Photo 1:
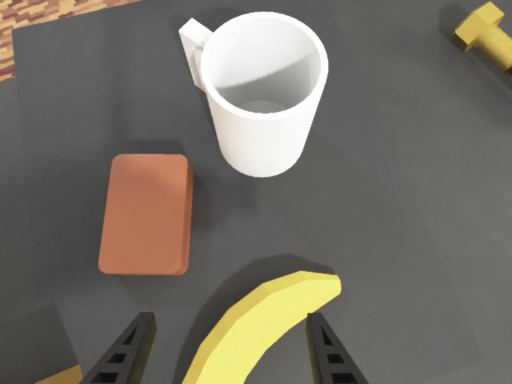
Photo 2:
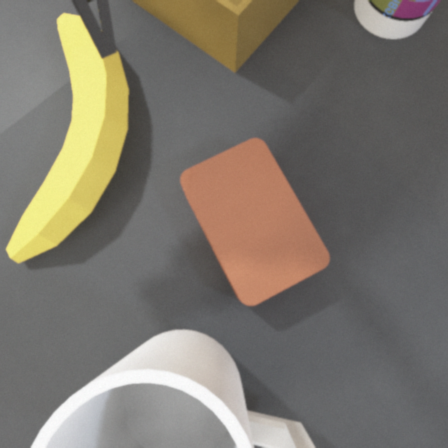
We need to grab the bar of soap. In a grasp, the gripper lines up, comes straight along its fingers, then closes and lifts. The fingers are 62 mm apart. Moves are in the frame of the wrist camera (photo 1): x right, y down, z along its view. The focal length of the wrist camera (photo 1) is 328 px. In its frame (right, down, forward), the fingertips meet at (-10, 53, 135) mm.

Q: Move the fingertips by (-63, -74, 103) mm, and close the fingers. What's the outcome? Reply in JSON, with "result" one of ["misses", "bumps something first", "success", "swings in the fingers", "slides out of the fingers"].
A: {"result": "success"}

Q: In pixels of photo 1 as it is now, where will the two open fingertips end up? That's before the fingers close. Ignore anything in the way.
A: (112, 163) and (197, 163)
